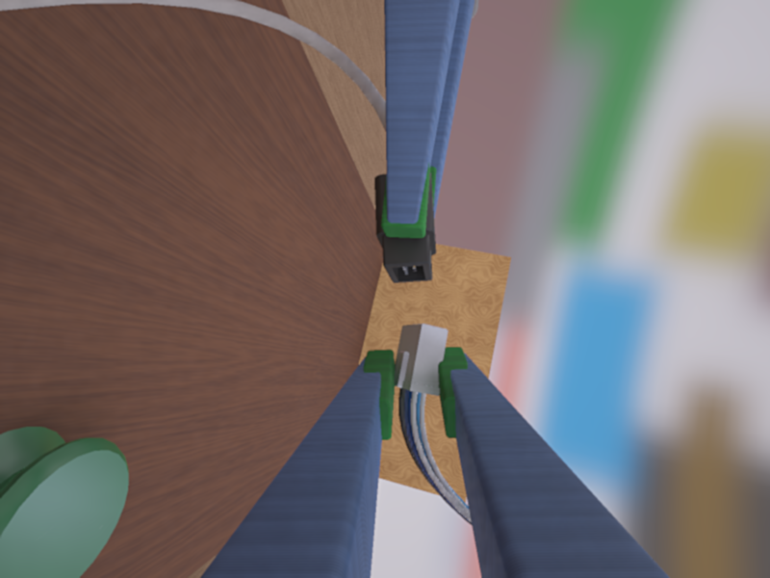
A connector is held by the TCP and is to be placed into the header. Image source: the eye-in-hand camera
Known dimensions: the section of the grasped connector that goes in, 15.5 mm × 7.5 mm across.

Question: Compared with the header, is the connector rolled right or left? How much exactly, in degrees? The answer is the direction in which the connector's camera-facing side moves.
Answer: right, 26°

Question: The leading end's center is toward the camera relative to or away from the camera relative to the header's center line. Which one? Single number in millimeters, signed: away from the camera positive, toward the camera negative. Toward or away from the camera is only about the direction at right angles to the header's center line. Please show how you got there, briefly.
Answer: Leading end at (424, 327), header at (409, 274)
Gap along the axis ≈ 13.3 mm
Pushed straight in, it lands at (421, 280)
Its miss has a component of 7.1 px away from the camera
Scale that way ≈ 0.85 px/mm
Offset = 7.1 / 0.85 = 8.4 mm
Final answer: 8.4

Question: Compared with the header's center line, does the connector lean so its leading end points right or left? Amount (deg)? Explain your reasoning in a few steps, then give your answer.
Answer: Leading end at (424, 327)
10 mm back along its center line: (417, 362)
If it were straight, that would be at (426, 363)
The difference has a component of 8.5 px left
At about 3.64 px/mm, that's 8.5 / 3.64 = 2.3 mm
Its rear end leans asin(2.3 / 10) = 13° that way, so its leading end points right
Final answer: right, 13°

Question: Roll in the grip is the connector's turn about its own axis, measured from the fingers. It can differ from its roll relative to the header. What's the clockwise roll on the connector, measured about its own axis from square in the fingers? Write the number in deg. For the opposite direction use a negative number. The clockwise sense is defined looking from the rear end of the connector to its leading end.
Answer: 22

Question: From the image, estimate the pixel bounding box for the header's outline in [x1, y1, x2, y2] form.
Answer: [391, 265, 425, 281]

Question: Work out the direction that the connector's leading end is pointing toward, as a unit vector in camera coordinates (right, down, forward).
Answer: [0.20, -0.96, 0.17]

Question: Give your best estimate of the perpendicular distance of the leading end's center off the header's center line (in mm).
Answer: 9.0 mm
